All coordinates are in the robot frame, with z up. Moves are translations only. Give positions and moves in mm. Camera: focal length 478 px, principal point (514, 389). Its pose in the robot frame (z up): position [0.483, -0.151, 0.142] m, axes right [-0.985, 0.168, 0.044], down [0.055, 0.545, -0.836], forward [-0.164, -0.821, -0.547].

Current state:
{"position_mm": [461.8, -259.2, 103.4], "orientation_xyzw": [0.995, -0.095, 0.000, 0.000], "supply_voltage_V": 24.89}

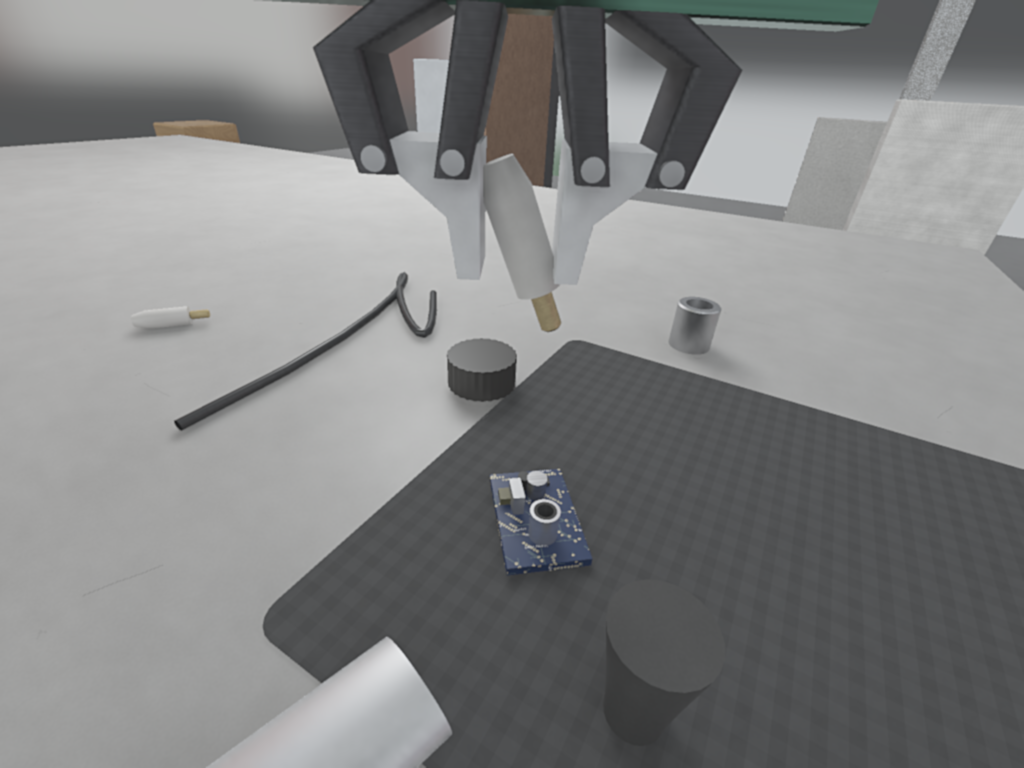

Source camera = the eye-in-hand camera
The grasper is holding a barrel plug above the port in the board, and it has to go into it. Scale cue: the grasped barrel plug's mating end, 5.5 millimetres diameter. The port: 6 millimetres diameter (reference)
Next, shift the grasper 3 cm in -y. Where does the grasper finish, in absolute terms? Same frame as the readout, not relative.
[461.8, -289.2, 103.4]
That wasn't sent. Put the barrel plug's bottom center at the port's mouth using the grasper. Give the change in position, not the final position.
[-5.4, -5.3, -72.7]
